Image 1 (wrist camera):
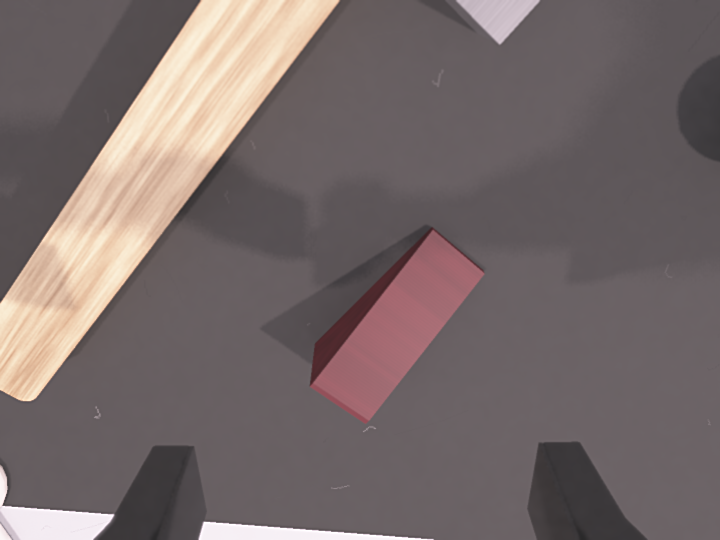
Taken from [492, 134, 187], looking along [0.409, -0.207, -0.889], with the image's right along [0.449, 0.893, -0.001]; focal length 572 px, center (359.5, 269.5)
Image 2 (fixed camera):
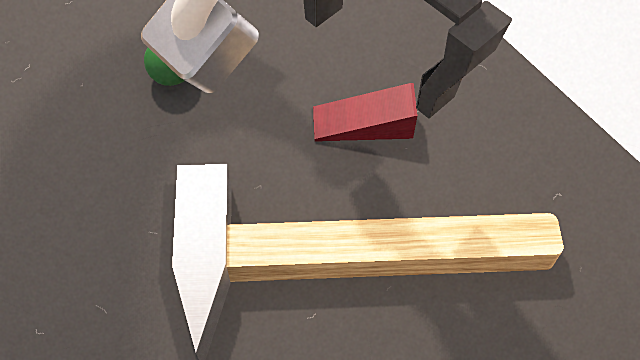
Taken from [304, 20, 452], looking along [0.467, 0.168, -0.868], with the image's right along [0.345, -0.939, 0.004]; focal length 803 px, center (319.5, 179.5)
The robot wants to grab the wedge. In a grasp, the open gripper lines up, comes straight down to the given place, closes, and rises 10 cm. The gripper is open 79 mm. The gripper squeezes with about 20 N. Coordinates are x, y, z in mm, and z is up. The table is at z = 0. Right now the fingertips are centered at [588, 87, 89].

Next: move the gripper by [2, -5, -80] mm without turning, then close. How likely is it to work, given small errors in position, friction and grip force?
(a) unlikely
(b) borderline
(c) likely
a
